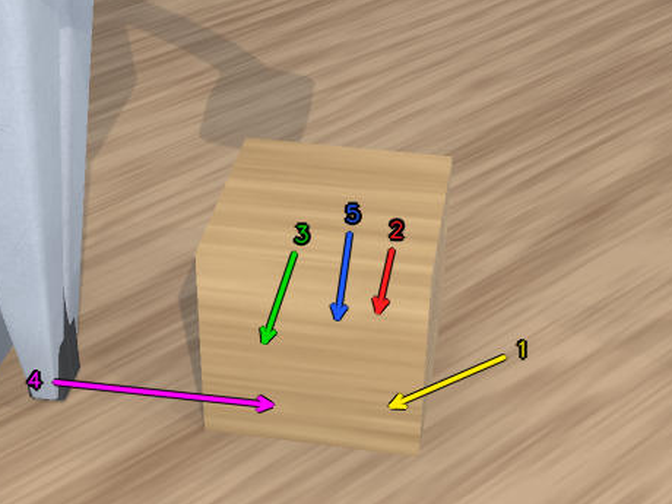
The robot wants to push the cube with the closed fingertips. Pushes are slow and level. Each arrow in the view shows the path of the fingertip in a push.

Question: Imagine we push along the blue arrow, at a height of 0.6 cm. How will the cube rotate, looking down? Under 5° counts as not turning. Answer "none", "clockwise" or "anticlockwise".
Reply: none
